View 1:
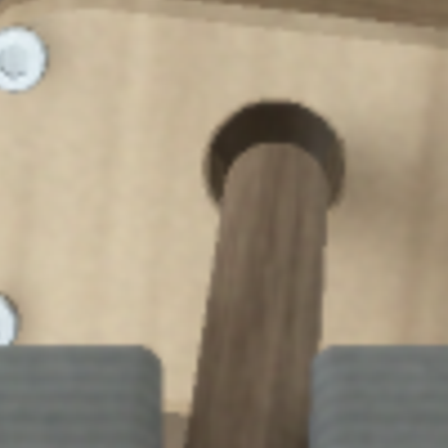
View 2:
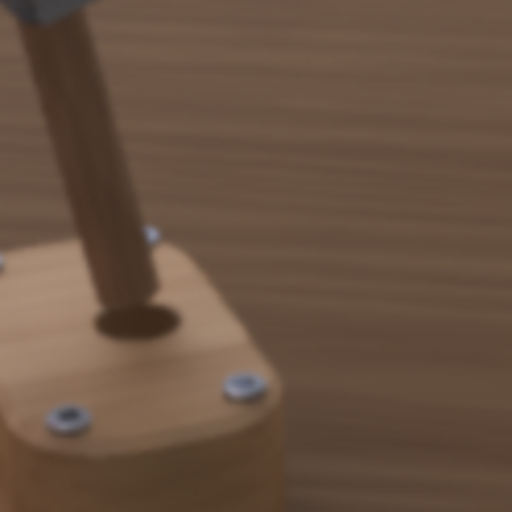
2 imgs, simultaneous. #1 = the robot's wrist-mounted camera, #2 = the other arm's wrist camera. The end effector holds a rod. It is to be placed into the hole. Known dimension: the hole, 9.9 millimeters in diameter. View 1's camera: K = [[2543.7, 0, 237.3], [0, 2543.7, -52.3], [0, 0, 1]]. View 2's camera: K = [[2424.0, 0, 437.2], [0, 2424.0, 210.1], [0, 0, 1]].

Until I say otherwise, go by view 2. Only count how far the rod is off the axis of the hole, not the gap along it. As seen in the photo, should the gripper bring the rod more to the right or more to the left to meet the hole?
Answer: It should bring it more to the right.
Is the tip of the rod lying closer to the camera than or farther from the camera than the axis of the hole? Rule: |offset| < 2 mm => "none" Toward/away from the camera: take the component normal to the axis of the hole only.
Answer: none
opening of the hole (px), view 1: (275,168)
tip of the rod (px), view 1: (276,191)
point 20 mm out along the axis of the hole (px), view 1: (280,224)
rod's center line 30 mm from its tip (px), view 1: (257,378)
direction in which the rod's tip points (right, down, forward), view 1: [0.05, -0.28, 0.96]
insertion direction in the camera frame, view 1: [0.00, -0.09, 1.00]
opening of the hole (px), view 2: (138,320)
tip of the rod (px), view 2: (129,292)
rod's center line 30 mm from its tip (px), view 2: (61,54)
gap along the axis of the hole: 3.7 mm
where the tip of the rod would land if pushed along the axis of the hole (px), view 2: (130,321)
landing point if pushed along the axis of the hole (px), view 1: (275,181)
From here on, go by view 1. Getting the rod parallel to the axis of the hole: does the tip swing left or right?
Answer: left
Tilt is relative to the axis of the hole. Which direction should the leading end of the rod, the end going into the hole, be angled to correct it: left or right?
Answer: left
